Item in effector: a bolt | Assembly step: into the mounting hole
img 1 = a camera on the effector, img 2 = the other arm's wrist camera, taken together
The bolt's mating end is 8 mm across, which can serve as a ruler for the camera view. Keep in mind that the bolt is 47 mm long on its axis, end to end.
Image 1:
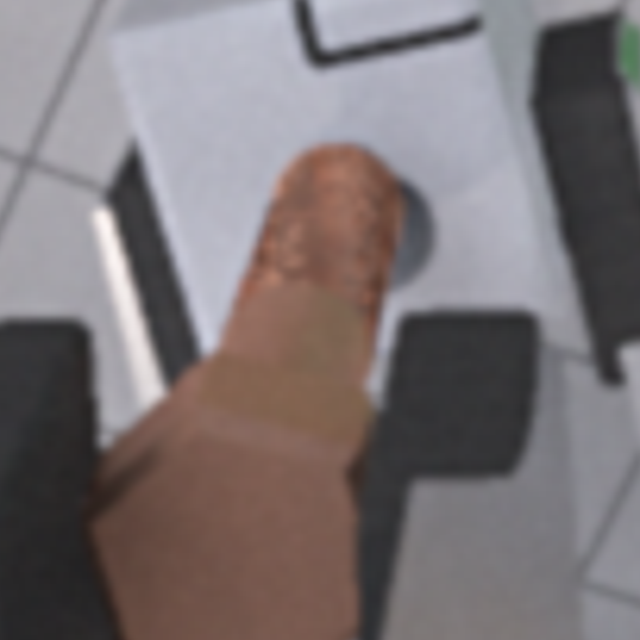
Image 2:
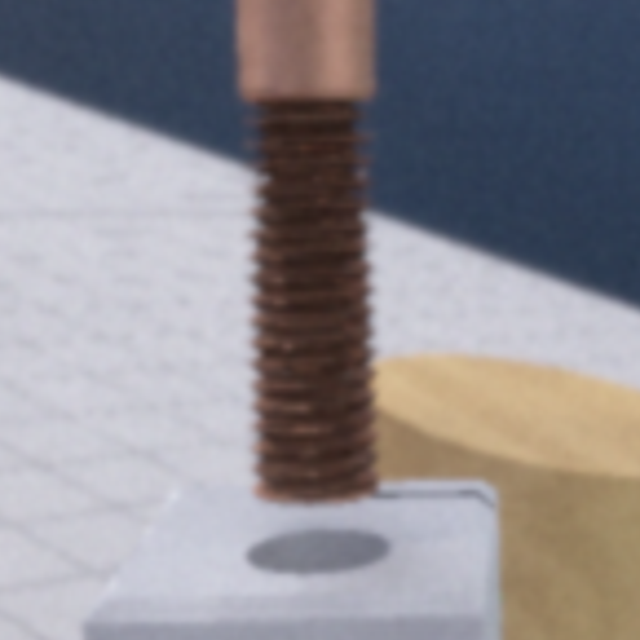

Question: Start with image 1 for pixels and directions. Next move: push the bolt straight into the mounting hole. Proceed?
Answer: Not yet. Tilt the bolt's tail end 4° to the far side, pivoting on its tip. Shift the bolt 2.0 mm right and 2.8 mm to the far side. Then slide it straight in.
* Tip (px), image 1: [339, 201]
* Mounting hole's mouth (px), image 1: [365, 232]
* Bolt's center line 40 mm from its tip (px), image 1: [258, 488]
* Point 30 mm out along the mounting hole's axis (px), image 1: [309, 474]
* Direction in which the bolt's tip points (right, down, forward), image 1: [-0.01, -0.23, 0.97]
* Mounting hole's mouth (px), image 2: [318, 551]
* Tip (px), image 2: [315, 493]
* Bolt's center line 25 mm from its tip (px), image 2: [307, 76]
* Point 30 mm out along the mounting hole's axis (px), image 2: [287, 37]
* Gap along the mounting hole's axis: 2.6 mm
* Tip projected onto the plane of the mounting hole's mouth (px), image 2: [318, 533]
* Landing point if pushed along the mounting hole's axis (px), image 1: [343, 184]
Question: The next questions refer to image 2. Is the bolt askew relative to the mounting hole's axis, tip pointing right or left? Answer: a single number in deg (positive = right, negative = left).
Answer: -2
